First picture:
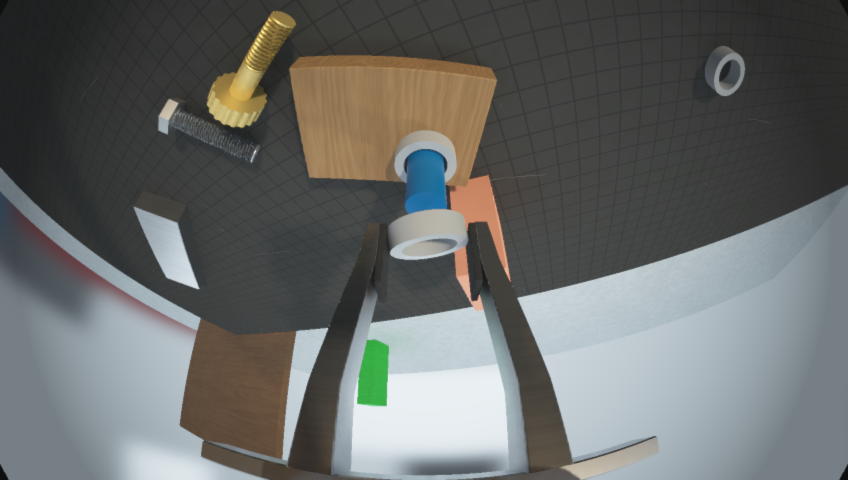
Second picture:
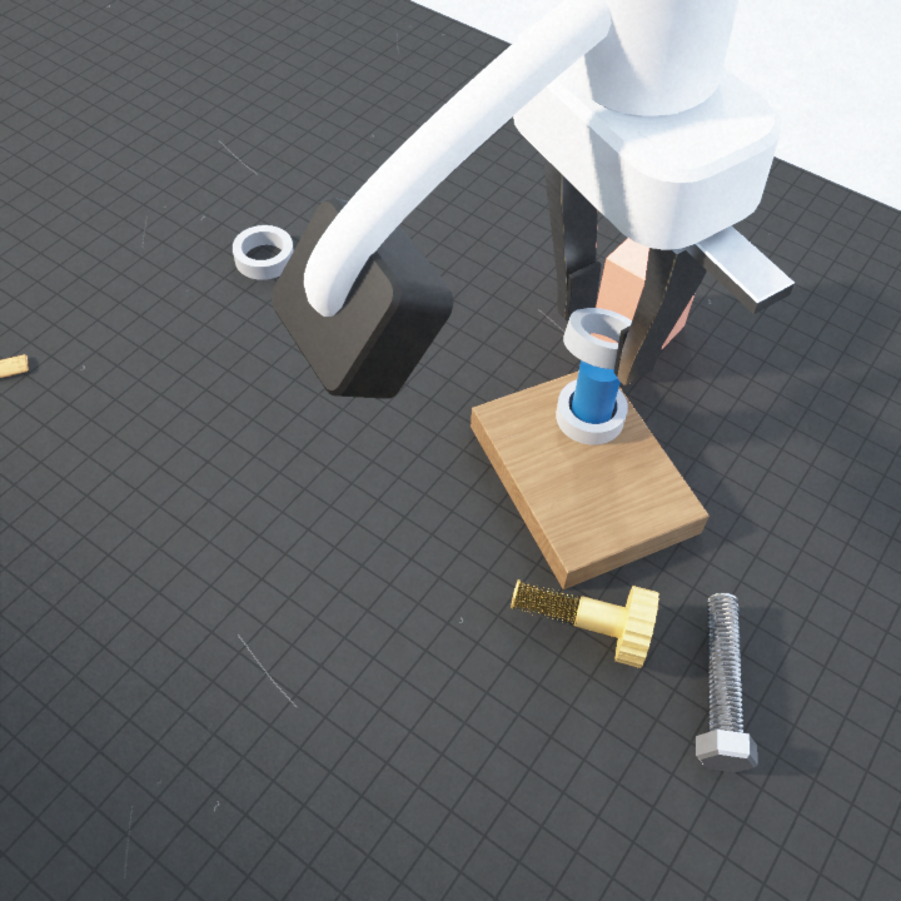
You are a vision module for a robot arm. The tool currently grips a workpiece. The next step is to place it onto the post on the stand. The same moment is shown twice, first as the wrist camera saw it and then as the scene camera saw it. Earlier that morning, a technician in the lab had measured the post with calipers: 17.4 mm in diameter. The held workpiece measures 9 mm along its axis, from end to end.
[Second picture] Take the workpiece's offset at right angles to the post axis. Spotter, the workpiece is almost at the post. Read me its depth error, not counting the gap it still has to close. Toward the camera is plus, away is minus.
+2.7 mm
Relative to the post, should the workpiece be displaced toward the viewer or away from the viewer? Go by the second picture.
Away from the viewer
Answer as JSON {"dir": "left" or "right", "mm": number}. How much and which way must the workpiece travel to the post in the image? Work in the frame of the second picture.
{"dir": "right", "mm": 2.4}
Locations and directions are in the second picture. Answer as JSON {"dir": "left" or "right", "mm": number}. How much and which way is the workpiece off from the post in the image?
{"dir": "left", "mm": 2.4}
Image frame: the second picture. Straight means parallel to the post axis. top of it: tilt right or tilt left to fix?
left
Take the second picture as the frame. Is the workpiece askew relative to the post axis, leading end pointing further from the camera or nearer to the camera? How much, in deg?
Nearer, 18.7°
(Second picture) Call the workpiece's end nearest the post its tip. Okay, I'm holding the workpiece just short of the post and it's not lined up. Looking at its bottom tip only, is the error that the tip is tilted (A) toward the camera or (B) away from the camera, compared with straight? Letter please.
A
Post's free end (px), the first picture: [426, 206]
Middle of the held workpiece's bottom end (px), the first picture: [425, 225]
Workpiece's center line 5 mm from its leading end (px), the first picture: [427, 237]
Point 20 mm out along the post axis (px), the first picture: [426, 246]
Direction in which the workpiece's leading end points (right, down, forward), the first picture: [-0.16, -0.94, 0.30]
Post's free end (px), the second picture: [602, 365]
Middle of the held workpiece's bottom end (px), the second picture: [599, 348]
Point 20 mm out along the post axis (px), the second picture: [610, 331]
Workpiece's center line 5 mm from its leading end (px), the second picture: [603, 337]
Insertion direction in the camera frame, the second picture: [-0.03, 0.58, 0.82]
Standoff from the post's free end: 12.6 mm
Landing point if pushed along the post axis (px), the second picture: [595, 368]
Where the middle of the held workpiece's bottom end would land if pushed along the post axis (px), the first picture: [425, 200]
